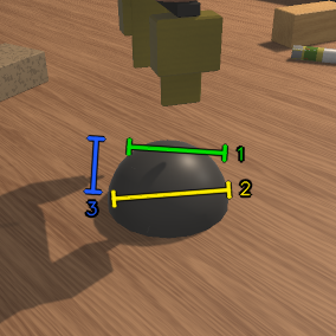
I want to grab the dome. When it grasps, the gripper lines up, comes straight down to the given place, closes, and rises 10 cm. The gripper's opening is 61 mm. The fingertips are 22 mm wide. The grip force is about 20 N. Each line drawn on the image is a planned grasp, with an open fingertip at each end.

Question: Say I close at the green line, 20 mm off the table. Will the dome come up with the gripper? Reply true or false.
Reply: false
